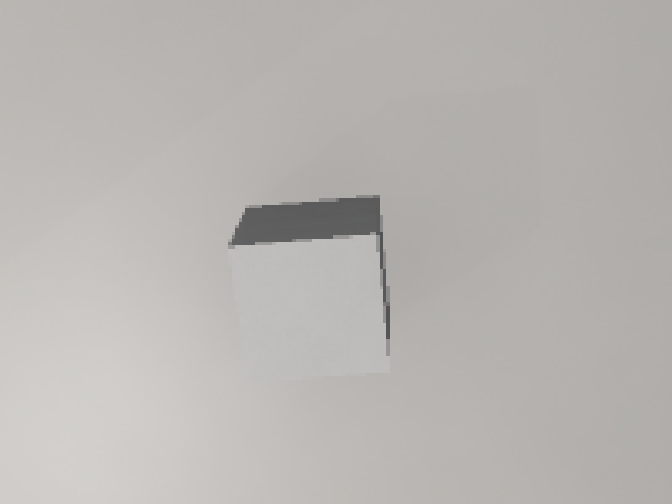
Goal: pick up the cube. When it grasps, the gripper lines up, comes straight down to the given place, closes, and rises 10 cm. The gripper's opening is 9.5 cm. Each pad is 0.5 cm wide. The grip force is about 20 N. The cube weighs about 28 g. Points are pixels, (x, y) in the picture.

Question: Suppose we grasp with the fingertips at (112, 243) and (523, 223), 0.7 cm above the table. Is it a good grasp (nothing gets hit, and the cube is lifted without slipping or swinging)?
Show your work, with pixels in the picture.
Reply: Way in: clear.
The fingers overlap it by 2.4 cm from their tips.
Width at the pads: 3.0 cm
Once gripped, the pads press on it head-on.
Weight: about 28 g
Center of mass: (315, 286), 1.0 cm horizontally from the middle of where it's gripped
The pads can hold that.
Answer: Yes
